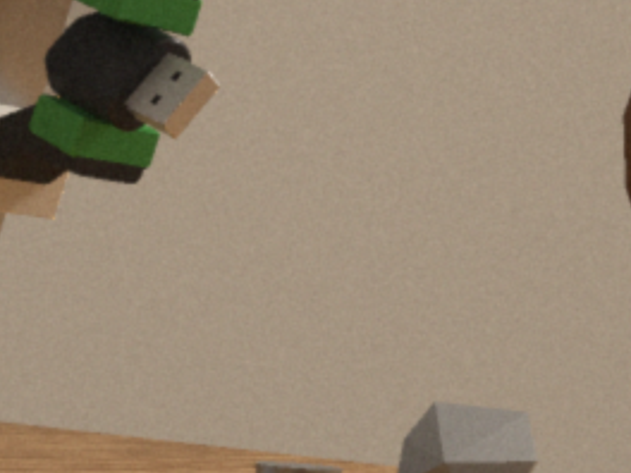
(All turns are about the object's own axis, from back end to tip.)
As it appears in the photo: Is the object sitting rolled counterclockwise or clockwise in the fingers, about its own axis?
clockwise

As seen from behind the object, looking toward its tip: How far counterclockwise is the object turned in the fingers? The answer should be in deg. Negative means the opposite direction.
+29

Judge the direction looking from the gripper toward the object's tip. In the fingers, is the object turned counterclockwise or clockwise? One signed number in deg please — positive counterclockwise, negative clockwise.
+29
